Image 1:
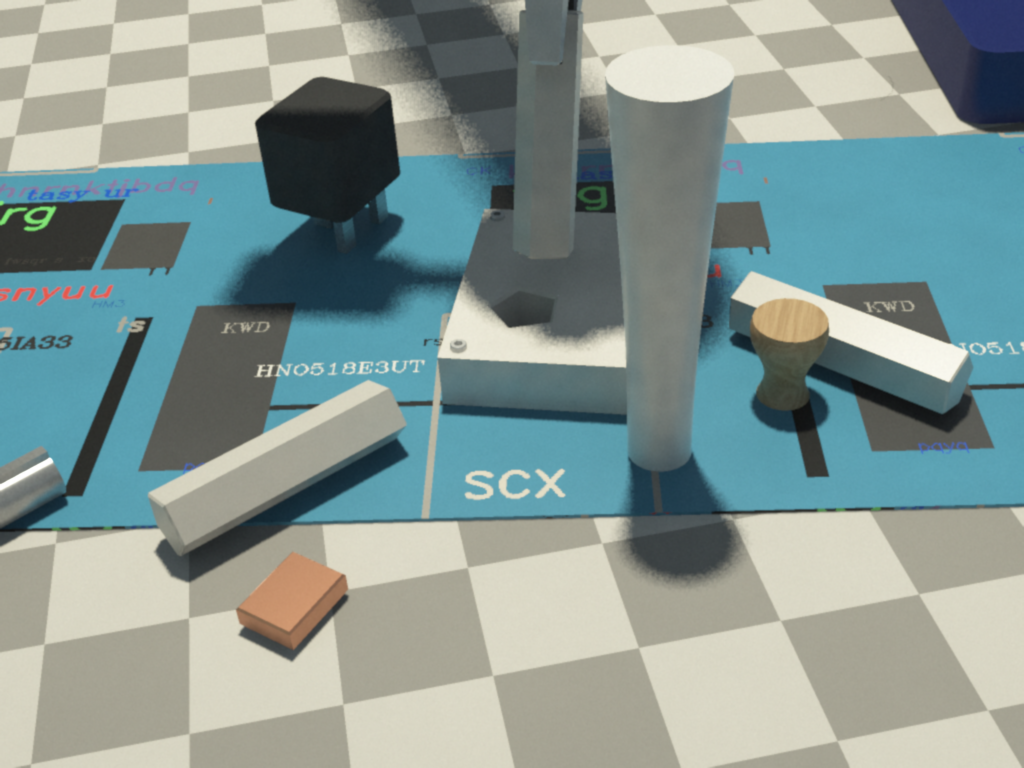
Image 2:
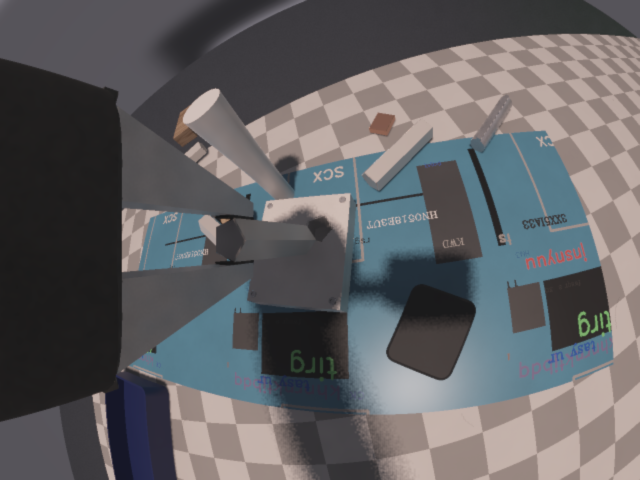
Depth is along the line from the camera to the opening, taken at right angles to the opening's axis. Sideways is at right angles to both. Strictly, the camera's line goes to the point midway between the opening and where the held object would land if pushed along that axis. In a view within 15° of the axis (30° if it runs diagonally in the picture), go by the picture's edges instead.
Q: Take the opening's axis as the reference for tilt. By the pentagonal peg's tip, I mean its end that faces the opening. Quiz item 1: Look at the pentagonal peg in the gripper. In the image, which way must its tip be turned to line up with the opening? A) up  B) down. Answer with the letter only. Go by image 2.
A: B
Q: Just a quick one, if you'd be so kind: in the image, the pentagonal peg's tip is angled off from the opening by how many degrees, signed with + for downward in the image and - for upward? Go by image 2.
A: -16°
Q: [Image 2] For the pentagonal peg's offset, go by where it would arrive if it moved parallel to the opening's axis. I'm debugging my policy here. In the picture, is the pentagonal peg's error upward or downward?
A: Downward
